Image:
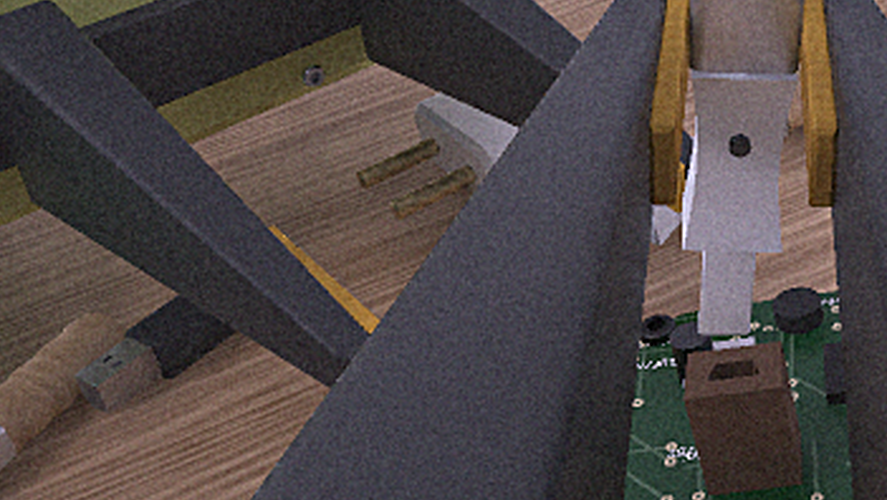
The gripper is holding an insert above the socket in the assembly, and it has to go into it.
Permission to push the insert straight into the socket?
No. Tilt the insert's rear end 14° left and 2° farther from the camera, pivoting on its tip. Turn it 4° clockwise, as seen from its rear end. Then guide it straight in.
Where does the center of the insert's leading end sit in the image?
x=723, y=327
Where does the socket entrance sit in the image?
x=733, y=369
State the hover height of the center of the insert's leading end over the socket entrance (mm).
6.8 mm
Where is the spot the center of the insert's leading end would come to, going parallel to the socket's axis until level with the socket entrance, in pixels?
x=733, y=370
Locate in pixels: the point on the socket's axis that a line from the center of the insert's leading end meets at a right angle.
x=723, y=327
